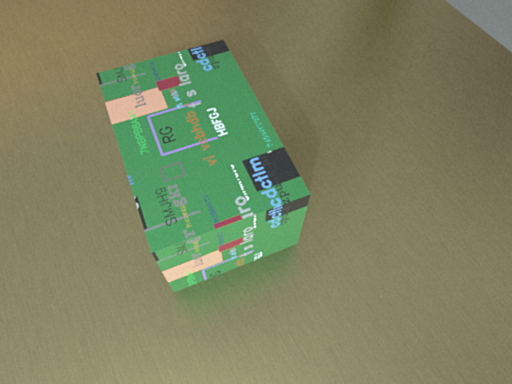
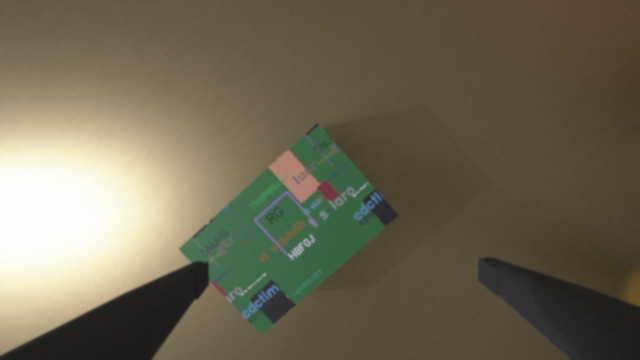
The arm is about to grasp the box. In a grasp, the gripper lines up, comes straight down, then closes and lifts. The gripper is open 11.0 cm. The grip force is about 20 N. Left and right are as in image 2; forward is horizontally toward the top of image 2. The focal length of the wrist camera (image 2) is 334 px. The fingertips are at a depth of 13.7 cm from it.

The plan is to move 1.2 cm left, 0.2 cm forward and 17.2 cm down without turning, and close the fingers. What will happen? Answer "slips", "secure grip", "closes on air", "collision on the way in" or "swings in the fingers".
collision on the way in

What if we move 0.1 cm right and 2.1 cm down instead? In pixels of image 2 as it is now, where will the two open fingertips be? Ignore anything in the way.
(224, 255) and (457, 252)

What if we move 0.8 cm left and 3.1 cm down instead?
(213, 249) and (433, 246)
